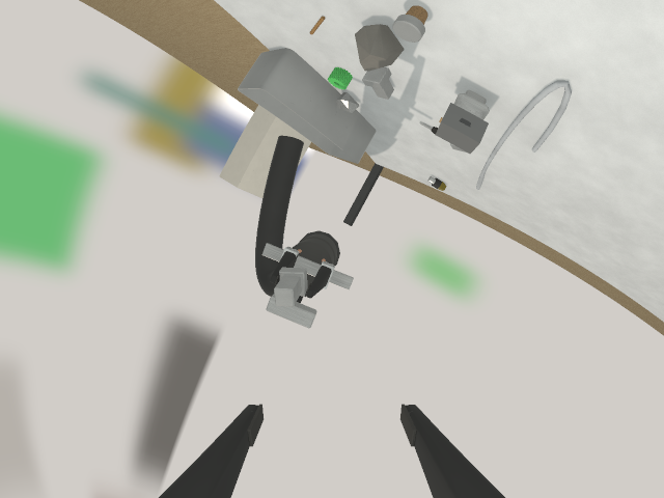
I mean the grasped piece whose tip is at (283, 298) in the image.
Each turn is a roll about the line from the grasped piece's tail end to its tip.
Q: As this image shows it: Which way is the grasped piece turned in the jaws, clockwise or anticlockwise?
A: Anticlockwise

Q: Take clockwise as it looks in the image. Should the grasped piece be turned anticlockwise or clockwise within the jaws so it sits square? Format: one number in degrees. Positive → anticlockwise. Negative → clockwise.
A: -22

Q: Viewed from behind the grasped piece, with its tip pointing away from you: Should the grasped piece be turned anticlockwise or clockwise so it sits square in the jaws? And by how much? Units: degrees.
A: Anticlockwise, 22 deg

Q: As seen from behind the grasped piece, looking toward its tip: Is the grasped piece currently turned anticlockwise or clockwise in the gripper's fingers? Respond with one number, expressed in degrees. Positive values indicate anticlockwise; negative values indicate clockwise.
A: -22
